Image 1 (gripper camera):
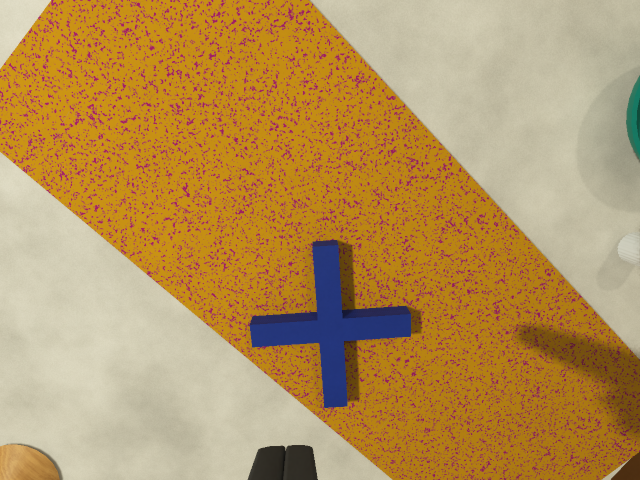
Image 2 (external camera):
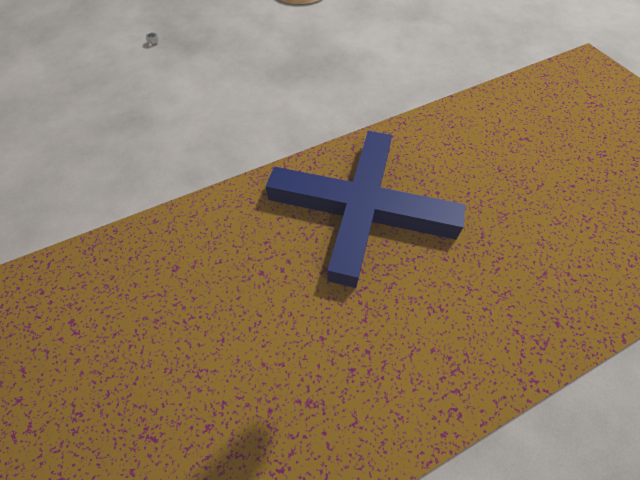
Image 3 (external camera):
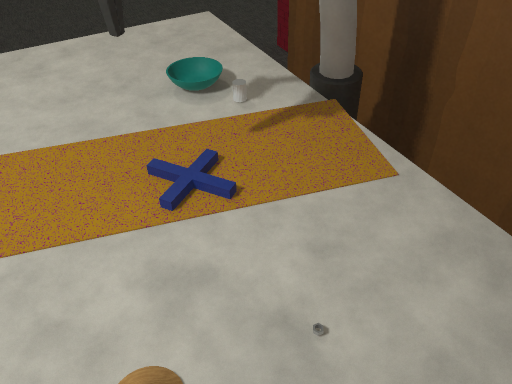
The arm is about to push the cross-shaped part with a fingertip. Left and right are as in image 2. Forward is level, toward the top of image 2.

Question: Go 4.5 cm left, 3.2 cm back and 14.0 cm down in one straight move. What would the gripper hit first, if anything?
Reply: Nothing
